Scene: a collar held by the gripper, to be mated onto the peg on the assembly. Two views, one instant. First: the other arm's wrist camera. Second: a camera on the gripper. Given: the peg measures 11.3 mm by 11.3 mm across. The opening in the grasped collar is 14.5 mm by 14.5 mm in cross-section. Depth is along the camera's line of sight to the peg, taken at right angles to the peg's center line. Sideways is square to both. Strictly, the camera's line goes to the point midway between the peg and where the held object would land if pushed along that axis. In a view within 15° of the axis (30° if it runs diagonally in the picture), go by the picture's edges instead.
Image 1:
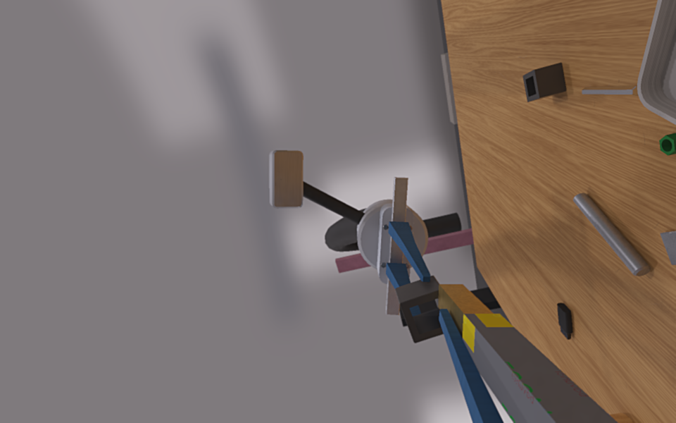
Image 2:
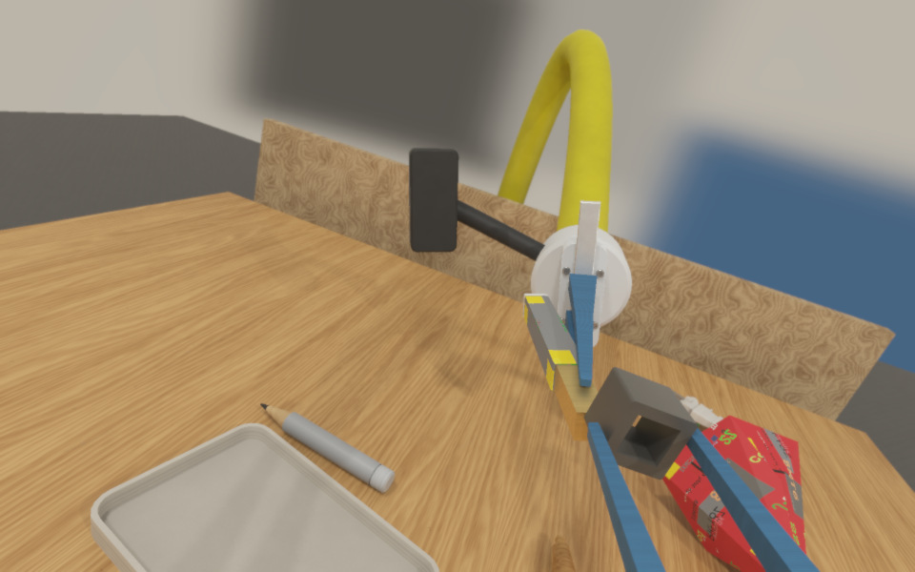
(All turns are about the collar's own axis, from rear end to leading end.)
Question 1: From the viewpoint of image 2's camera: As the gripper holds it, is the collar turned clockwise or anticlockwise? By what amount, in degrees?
Clockwise, 23.2°
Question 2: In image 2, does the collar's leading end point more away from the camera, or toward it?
Away
